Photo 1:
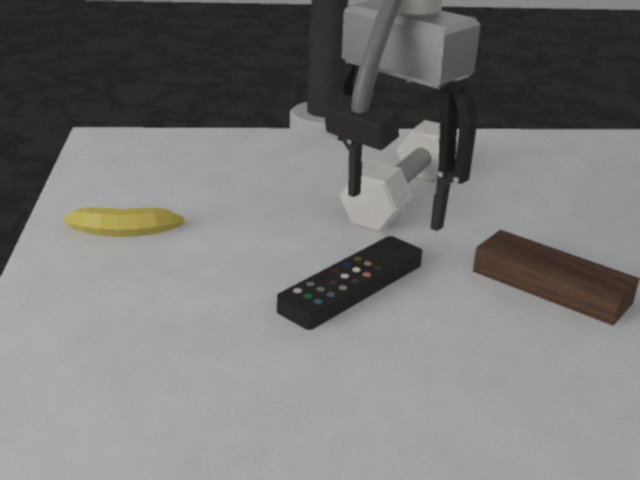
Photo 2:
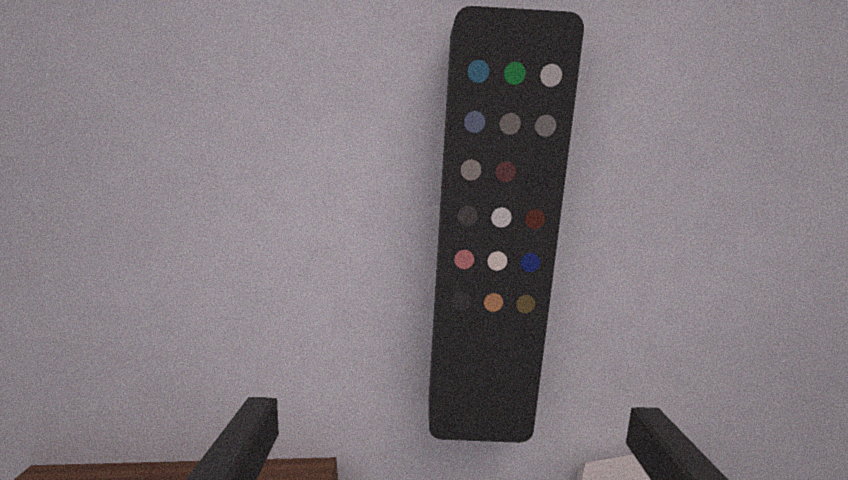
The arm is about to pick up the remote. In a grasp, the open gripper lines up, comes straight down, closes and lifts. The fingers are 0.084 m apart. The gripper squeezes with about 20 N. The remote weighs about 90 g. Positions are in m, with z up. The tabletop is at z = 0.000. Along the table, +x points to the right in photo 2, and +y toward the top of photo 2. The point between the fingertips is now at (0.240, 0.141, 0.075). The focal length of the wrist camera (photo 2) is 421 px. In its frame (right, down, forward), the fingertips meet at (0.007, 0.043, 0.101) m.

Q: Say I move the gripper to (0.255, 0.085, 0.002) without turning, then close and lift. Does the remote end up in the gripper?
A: No

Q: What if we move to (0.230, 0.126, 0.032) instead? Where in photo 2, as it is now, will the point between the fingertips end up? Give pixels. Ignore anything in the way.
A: (417, 380)

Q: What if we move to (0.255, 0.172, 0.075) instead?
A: (526, 297)

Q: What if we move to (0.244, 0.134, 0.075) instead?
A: (473, 444)
